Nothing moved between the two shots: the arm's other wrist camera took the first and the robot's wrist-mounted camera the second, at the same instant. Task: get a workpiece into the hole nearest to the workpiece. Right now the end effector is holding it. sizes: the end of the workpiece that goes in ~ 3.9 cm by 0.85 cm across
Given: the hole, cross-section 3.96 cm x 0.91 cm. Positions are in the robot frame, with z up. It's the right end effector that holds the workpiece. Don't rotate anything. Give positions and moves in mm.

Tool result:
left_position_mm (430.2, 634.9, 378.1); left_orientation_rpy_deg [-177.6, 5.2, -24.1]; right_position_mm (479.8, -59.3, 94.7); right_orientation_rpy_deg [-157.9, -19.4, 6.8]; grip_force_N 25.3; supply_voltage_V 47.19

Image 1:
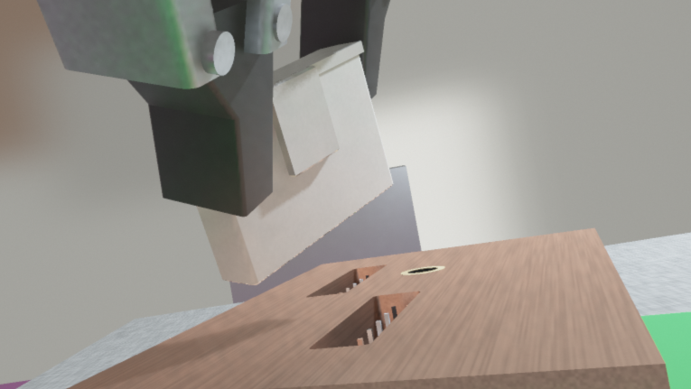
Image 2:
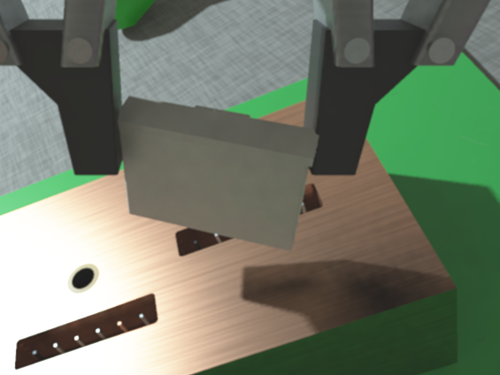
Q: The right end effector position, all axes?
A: (479.8, -59.3, 94.7)

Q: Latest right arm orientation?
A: [-157.9, -19.4, 6.8]

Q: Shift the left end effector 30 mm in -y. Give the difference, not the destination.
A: (0.0, -30.0, 0.0)
